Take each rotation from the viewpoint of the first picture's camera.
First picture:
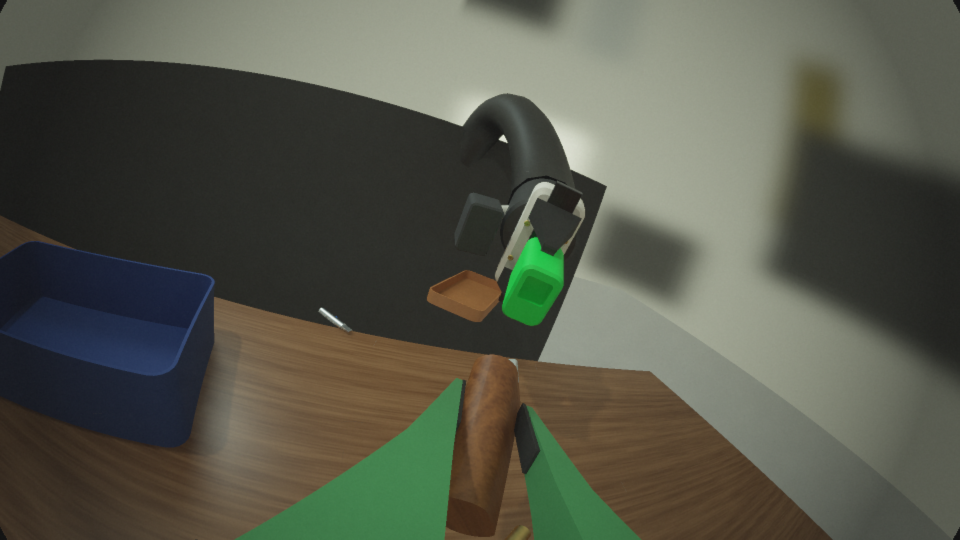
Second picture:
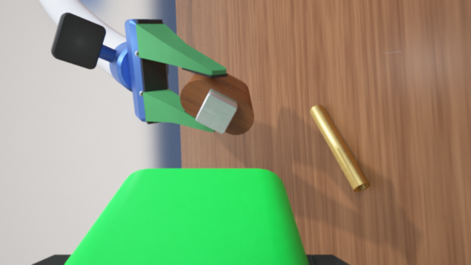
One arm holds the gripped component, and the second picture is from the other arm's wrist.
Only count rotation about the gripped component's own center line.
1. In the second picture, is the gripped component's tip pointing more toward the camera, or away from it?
toward
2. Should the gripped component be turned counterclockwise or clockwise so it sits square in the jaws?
clockwise
